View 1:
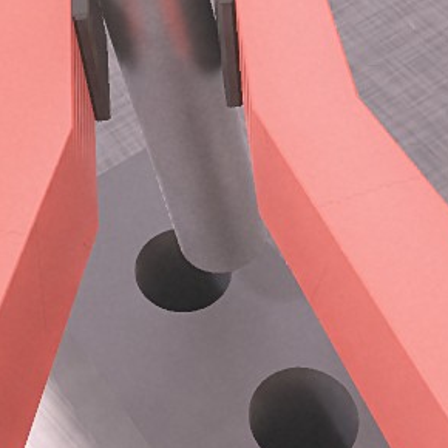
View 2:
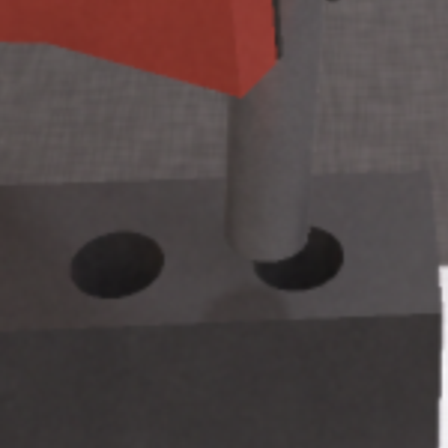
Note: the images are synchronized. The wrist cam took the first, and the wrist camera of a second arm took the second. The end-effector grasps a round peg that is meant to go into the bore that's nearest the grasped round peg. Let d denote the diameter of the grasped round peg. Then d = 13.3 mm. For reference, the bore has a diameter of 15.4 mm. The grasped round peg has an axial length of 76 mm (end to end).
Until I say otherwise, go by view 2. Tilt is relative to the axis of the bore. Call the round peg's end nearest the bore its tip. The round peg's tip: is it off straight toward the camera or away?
Toward, by 4°.

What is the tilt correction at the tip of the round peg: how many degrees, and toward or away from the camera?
4° away from the camera

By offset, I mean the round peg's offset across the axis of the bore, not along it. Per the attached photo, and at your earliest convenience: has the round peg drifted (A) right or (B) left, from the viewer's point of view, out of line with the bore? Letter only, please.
B

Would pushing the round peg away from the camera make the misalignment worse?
No

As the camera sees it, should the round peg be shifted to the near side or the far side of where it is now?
the far side

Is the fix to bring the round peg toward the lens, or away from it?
Away from the lens, 4.6 mm.

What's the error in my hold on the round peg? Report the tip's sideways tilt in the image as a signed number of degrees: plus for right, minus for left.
-6°
